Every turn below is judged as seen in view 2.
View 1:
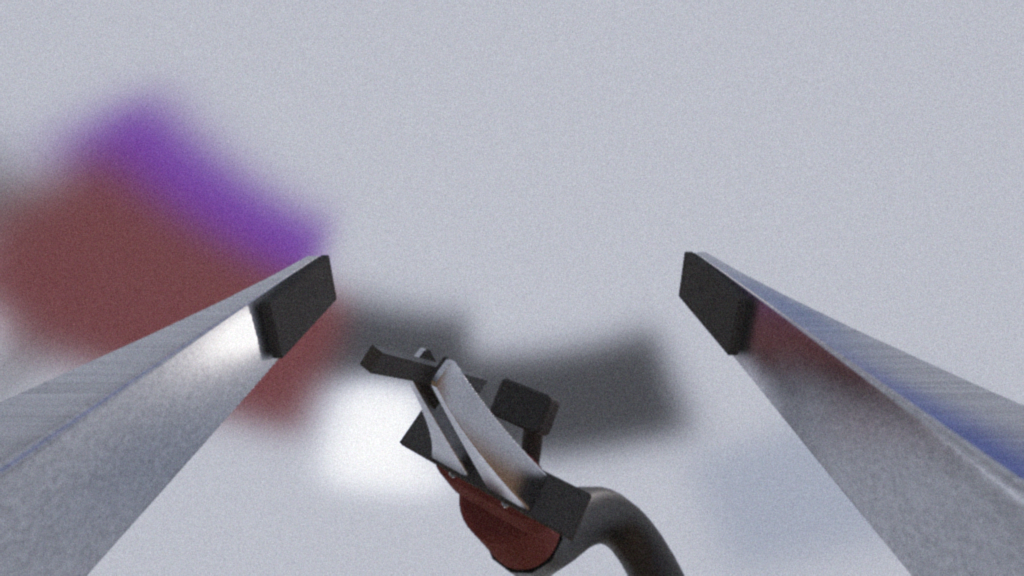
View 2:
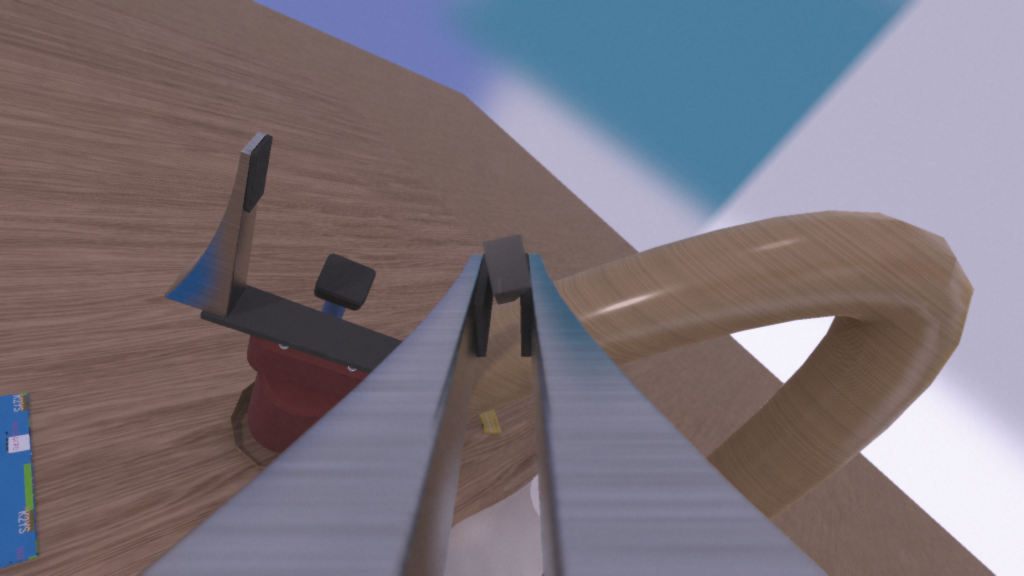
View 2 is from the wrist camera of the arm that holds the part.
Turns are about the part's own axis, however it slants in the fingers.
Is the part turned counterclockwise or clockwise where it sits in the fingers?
counterclockwise
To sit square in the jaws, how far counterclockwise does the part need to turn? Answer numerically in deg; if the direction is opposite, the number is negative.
-12
